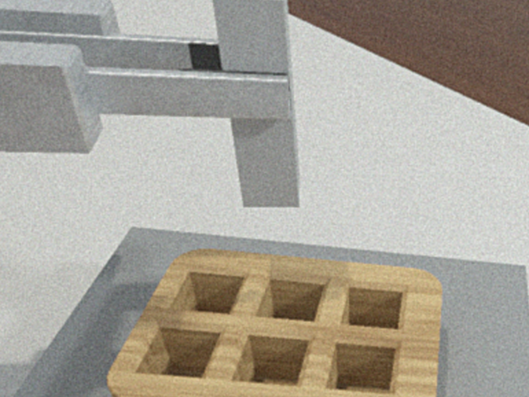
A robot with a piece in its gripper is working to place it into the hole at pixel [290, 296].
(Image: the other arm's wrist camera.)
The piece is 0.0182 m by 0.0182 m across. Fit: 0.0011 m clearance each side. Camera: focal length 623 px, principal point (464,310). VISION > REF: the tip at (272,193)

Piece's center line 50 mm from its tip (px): (256,47)
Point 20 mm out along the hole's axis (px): (286,252)
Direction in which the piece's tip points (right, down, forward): [-0.11, 0.73, 0.68]
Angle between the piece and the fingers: 90 deg
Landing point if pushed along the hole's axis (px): (280,262)
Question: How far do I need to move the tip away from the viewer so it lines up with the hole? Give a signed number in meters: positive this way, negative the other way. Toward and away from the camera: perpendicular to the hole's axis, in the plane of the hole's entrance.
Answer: -0.019
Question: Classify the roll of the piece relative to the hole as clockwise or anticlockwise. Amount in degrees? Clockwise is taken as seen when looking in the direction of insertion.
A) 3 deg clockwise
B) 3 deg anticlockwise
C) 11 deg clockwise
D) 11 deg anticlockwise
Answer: D
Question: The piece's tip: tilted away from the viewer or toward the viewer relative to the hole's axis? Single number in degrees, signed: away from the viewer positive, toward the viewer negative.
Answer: 0
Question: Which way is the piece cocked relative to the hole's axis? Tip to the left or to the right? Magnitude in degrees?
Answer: 0 deg
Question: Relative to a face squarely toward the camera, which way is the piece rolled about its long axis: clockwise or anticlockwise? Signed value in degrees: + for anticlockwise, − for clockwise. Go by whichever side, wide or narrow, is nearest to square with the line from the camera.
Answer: -6
